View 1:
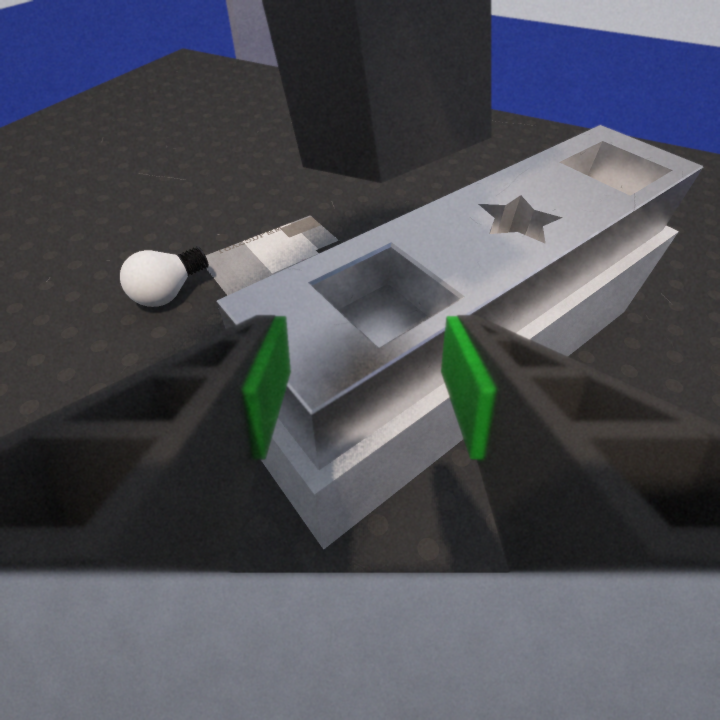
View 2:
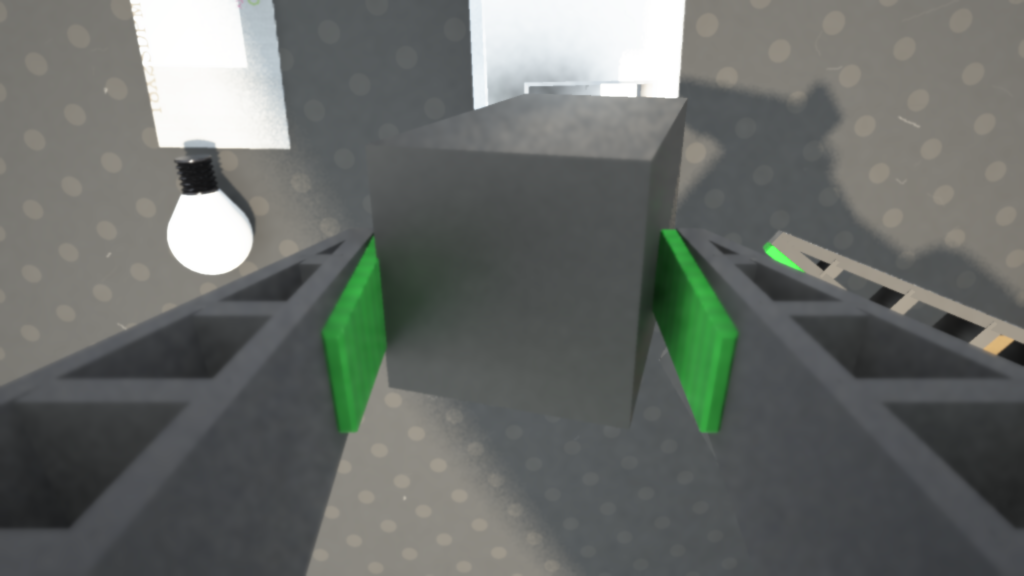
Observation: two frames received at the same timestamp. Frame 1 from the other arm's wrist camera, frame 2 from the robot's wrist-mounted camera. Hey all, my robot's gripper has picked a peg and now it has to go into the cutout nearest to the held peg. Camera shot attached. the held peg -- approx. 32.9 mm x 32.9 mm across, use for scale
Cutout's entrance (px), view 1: (385, 289)
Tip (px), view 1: (392, 153)
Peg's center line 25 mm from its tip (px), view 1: (376, 26)
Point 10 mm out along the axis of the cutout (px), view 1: (387, 264)
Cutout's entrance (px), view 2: (589, 148)
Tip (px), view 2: (599, 176)
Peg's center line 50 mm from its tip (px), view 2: (535, 250)
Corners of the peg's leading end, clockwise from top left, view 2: (525, 93), (687, 97), (671, 257), (525, 243)
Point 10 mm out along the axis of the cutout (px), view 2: (593, 154)
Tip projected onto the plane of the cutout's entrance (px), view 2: (580, 145)
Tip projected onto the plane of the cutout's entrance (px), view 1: (382, 284)
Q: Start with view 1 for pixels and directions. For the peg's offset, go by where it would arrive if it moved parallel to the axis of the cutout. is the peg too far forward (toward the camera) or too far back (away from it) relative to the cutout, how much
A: too far back, 2 mm
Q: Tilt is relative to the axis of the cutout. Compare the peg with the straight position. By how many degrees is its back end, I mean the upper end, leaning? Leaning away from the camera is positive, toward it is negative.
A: +12°
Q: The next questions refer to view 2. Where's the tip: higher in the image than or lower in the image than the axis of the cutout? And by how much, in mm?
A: Higher, 1 mm
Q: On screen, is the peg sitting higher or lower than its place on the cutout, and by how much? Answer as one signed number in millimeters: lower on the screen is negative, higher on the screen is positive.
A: +1 mm
